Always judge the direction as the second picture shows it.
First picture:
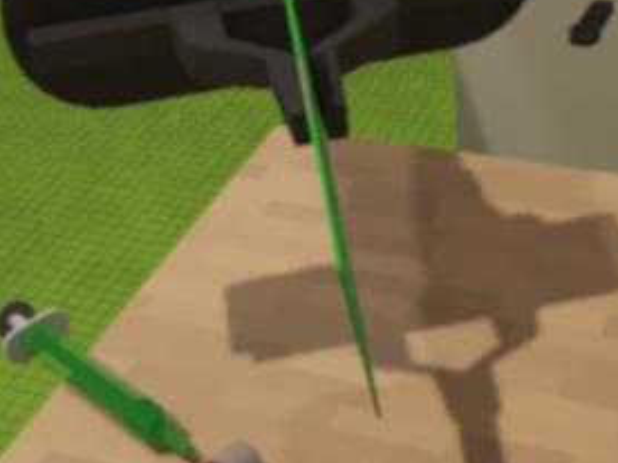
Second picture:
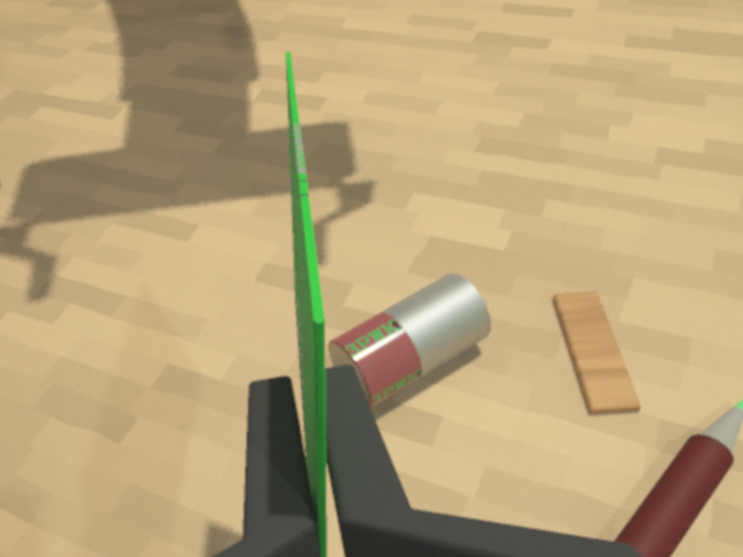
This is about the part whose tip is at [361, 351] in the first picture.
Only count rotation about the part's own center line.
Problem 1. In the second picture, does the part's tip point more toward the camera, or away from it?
away
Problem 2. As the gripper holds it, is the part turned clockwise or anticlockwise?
clockwise
